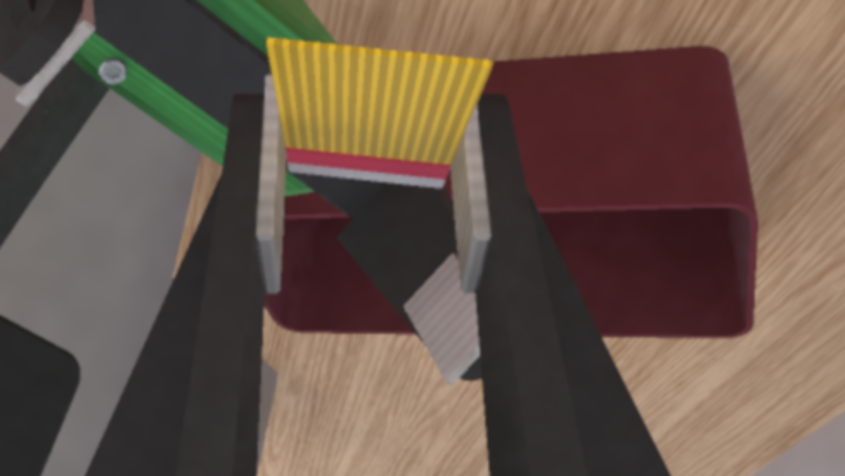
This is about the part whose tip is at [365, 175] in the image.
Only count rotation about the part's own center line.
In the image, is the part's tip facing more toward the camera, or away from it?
Away
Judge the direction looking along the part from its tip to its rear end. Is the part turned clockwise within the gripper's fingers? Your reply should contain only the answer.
No
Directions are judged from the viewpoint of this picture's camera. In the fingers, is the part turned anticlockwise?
No
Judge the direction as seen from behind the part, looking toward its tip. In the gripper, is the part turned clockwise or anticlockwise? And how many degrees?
6° clockwise
